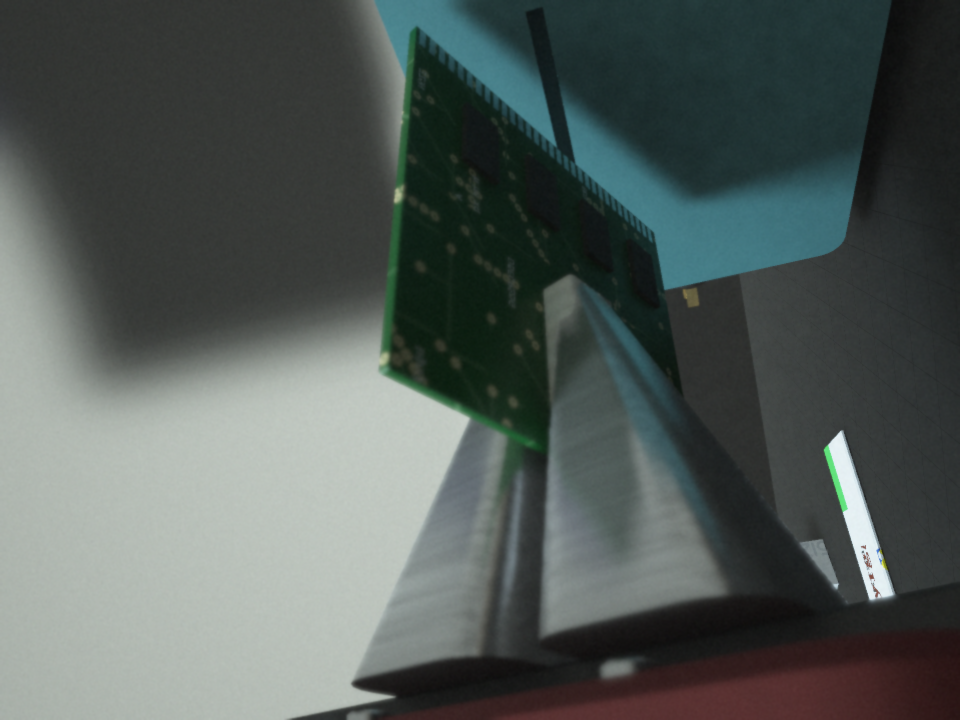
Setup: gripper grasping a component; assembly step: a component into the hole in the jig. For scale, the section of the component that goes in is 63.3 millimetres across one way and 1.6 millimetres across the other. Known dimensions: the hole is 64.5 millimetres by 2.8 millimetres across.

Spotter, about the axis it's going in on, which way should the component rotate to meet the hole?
Clockwise
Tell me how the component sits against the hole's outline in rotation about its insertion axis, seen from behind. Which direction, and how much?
Counterclockwise, 29.9 degrees
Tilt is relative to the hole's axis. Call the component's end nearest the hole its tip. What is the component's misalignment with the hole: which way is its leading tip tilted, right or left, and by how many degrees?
Right, 4.1 degrees
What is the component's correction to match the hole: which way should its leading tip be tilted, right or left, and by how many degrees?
Left, 4.1 degrees
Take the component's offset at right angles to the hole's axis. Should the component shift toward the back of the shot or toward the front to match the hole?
Toward the back
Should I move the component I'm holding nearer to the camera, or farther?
I should move it farther.
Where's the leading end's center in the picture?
[548, 145]
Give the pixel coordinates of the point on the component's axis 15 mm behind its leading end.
[553, 205]
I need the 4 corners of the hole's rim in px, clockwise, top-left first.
[525, 11], [542, 6], [597, 268], [585, 271]
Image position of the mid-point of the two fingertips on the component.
[558, 306]
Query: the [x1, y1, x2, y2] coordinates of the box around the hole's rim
[525, 6, 597, 271]
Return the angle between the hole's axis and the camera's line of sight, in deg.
41.2
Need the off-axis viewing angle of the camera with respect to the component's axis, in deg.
40.0
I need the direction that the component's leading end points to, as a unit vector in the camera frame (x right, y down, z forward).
[0.00, -0.83, 0.56]
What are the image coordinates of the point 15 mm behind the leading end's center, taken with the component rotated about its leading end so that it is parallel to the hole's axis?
[559, 204]
